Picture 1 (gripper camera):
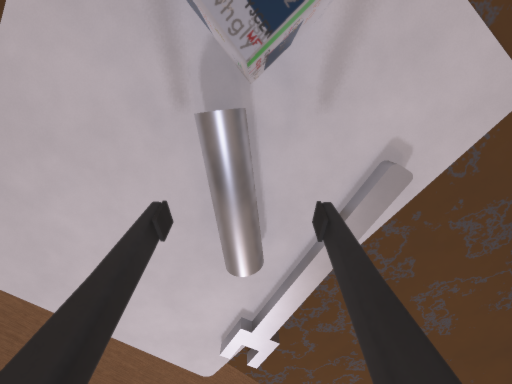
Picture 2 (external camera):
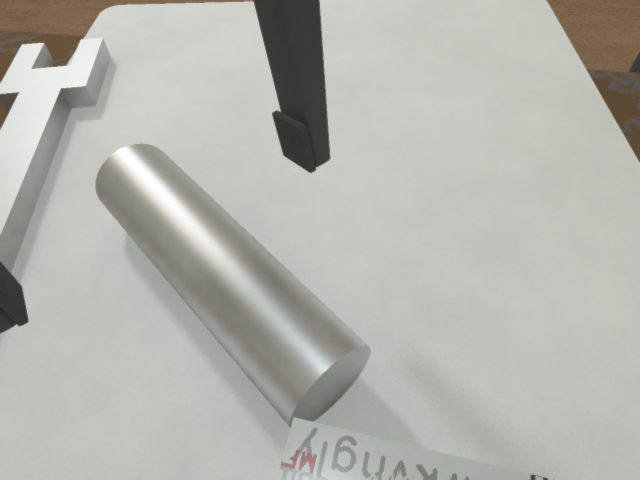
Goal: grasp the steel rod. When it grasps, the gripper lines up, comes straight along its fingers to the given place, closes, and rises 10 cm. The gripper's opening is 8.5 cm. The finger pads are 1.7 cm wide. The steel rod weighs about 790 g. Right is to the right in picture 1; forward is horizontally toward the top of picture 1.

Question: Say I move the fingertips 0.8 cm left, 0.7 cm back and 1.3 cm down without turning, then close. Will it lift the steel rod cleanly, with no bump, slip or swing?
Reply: No.
